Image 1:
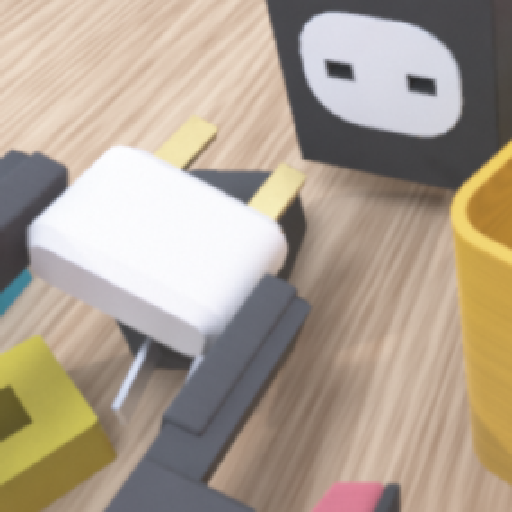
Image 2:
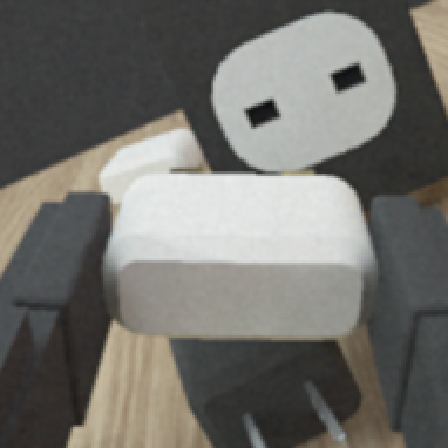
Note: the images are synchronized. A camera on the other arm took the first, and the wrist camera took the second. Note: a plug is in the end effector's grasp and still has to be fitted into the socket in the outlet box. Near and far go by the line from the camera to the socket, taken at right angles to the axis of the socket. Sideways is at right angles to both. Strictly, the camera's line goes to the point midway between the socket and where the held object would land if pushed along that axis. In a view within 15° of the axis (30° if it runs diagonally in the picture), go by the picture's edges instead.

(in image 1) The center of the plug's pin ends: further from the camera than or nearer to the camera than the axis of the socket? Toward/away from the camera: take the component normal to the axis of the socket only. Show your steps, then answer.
Image 1: tip at (250, 149), socket at (380, 77)
Image 2: tip at (241, 177), socket at (305, 95)
Let g be the gap along the axis, d the offset away from image 1's camera, and s the offset to the right in image 1
s ≈ -12.6 mm
In image 1 it looks 30.0 mm out along the axis: 0.7 g + 0.71 d + 0.03 s = 30.0
In image 2 it looks -16.9 mm across the axis (right is positive): -0.55 d + 0.84 s = -16.9
Solving: g = 31.7 mm, d = 11.5 mm
Final answer: Further
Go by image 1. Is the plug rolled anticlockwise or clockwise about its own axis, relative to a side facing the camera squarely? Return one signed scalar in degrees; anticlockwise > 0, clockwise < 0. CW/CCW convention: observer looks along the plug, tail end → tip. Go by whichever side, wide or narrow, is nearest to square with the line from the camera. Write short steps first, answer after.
Across its tip, its midline runs from (193, 118) to (306, 179)
Square to the camera, that would run from (197, 109) to (301, 187)
So it's rolled about 16° anticlockwise
Final answer: +16
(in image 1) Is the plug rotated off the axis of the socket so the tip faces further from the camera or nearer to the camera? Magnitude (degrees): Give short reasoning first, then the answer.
Tip at (250, 149)
30 mm back along its center line: (165, 247)
If it were straight, that would be at (166, 244)
The difference has a component of 3.6 px further from the camera
At about 2.69 px/mm, that's 3.6 / 2.69 = 1.3 mm
Its tail end leans asin(1.3 / 30) = 2° that way, so its tip points nearer to the camera
Final answer: 2° nearer
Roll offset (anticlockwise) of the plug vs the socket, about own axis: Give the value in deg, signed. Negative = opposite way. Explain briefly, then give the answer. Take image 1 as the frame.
Across its tip, its midline runs from (193, 118) to (306, 179)
Matched to the socket, that would run from (195, 136) to (306, 161)
So it's rolled about 24° clockwise
Final answer: -24
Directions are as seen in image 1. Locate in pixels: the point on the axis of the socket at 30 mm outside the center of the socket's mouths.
(321, 154)
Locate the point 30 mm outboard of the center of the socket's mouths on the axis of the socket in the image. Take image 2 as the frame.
(318, 135)
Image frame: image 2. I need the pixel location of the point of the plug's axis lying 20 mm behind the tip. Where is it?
(241, 223)
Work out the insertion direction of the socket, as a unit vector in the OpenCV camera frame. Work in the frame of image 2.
[0.00, -0.28, 0.96]
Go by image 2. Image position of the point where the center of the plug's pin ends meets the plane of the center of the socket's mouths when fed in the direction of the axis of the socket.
(241, 128)
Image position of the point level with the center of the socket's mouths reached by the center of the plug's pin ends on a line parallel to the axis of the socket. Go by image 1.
(318, 71)
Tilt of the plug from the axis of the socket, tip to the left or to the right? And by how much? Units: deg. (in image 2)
1° right
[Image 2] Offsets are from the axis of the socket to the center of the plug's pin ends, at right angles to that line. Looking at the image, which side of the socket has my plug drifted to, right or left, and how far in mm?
Left, 16.2 mm
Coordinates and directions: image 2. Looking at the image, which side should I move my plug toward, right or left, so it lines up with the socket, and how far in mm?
Right, 16.2 mm
